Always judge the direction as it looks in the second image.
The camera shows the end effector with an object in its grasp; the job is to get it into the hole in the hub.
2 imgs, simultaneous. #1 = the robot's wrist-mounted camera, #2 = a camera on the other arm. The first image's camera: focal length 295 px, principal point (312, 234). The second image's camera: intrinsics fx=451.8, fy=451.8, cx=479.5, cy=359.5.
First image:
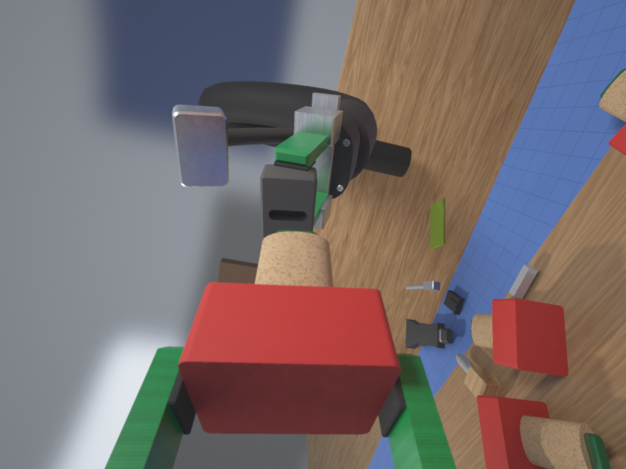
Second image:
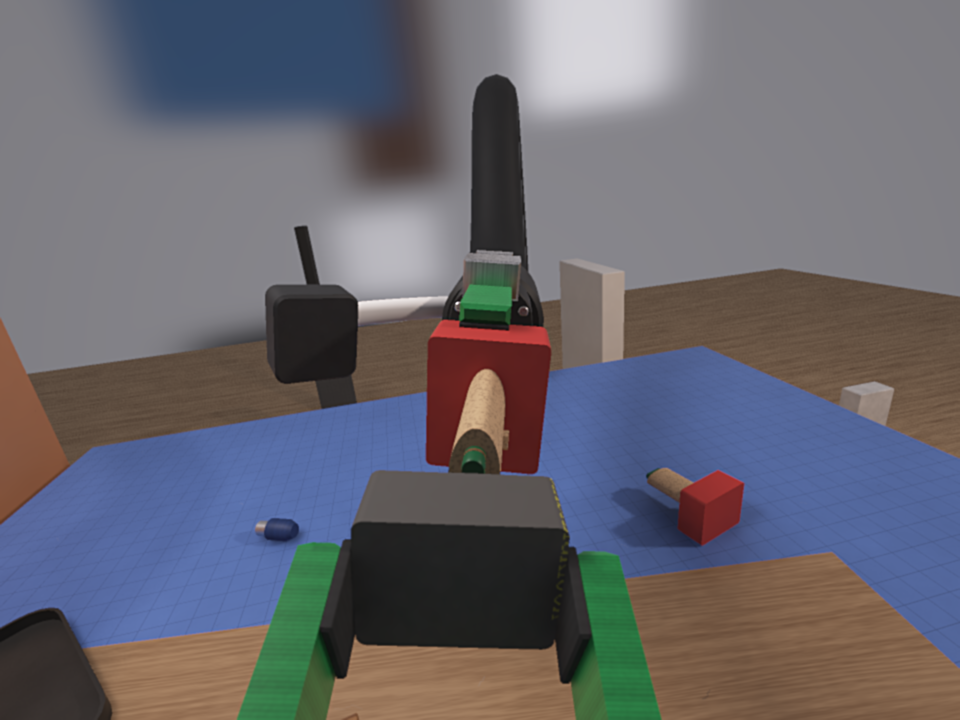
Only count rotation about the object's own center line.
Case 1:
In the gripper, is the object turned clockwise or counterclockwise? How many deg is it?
0°
